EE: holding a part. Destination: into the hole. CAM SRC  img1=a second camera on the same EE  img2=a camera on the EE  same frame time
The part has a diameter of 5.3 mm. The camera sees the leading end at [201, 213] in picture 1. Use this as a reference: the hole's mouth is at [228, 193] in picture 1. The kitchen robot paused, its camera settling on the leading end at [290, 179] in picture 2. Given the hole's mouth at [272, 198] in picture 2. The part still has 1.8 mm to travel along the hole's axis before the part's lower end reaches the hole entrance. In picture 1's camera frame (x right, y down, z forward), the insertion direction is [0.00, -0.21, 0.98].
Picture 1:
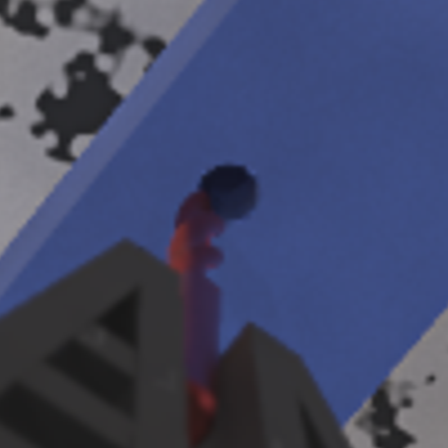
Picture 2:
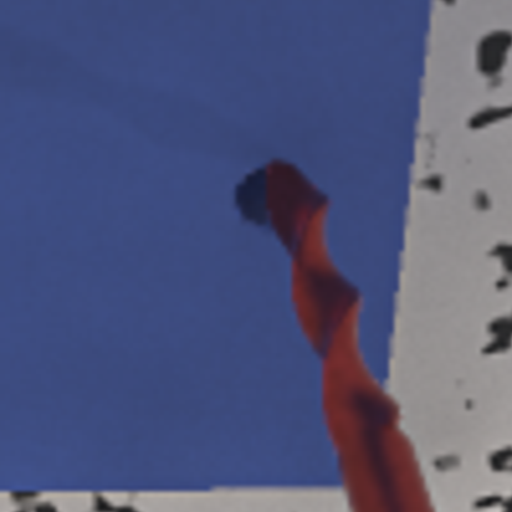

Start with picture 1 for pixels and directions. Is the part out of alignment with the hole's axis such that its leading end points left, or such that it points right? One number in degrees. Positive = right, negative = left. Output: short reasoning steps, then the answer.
Leading end at [201, 213]
30 mm back along its center line: [191, 287]
If it were straight, that would be at [203, 295]
The difference has a component of 11.9 px left
At about 11.7 px/mm, that's 11.9 / 11.7 = 1.0 mm
Its back end leans asin(1.0 / 30) = 2° that way, so its leading end points right
So: 2
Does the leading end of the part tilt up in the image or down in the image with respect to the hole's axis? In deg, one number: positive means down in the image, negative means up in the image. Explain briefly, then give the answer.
Leading end at [201, 213]
30 mm back along its center line: [191, 287]
If it were straight, that would be at [203, 295]
The difference has a component of 7.8 px up in the image
At about 11.25 px/mm, that's 7.8 / 11.25 = 0.7 mm
Its back end leans asin(0.7 / 30) = 1° that way, so its leading end points down in the image
So: 1
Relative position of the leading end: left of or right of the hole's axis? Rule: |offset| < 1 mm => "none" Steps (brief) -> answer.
Leading end at [201, 213], hole at [228, 193]
Gap along the axis ≈ 1.8 mm
Pushed straight in, it lands at [201, 209]
Its miss has a component of 27.1 px left
Scale that way ≈ 9.4 px/mm
Offset = 27.1 / 9.4 = 2.9 mm
So: left
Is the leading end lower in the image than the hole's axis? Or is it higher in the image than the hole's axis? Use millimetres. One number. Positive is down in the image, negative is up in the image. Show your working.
Leading end at [201, 213], hole at [228, 193]
Gap along the axis ≈ 1.8 mm
Pushed straight in, it lands at [201, 209]
Its miss has a component of 16.1 px down in the image
Scale that way ≈ 9.16 px/mm
Offset = 16.1 / 9.16 = 1.8 mm
So: 1.8
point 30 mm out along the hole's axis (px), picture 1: [237, 269]
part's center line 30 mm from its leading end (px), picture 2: [361, 410]
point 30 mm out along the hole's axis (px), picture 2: [320, 430]
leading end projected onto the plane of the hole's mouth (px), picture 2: [288, 167]
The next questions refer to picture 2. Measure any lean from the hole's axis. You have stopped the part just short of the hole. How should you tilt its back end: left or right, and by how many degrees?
Left, 2°
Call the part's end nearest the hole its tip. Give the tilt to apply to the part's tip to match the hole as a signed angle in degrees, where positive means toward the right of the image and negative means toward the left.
+2°
